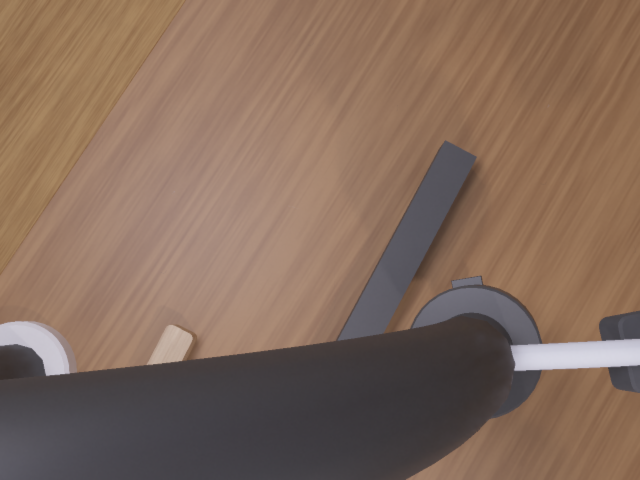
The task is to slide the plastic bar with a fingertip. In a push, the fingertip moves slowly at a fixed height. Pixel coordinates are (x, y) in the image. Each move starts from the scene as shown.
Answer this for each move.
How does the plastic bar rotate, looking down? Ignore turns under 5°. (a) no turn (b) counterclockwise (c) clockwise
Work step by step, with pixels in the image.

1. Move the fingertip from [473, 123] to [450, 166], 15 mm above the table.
Center of mass: [387, 283]
The line of the push goes through the center of mass.
That leaves almost no lever to turn it.
Answer: a

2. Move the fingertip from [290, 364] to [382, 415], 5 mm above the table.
Center of mass: [387, 283]
Looking along the push, its line passes 101 mm right of the center of mass.
Pushing on the right turns it counterclockwise.
Answer: b

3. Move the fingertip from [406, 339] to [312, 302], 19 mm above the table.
Center of mass: [387, 283]
Looking along the push, its line passes 39 mm left of the center of mass.
Pushing on the left turns it clockwise.
Answer: c
